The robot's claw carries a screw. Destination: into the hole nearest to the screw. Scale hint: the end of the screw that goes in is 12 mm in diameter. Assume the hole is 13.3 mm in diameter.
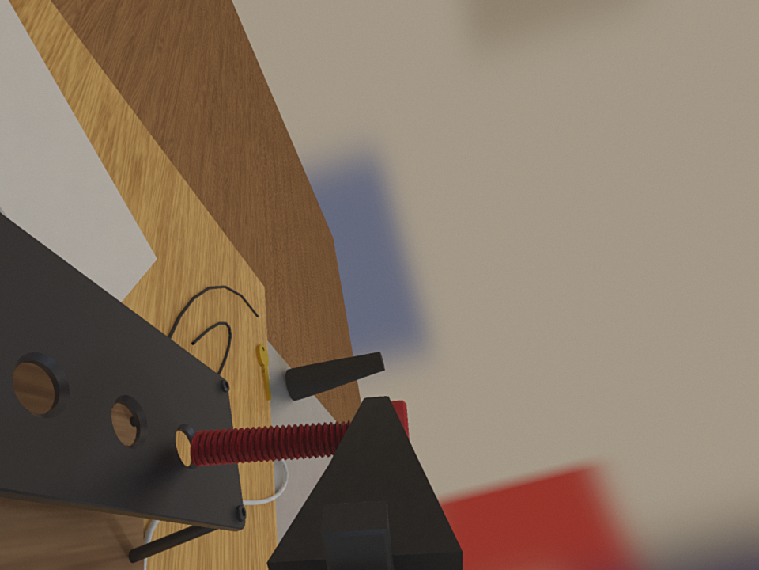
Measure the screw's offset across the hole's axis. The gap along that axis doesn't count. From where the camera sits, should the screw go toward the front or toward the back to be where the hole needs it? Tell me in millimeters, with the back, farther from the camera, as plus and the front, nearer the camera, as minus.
+3.0 mm
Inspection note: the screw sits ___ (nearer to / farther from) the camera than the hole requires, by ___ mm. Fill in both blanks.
Nearer to, 3.0 mm
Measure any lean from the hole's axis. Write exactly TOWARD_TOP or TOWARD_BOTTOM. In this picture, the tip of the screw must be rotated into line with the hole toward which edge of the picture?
TOWARD_BOTTOM
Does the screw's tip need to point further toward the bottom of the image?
Yes
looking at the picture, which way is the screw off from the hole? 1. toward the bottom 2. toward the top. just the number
1
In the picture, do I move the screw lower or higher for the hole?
Move it higher in the picture.
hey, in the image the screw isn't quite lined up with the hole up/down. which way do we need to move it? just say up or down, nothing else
up
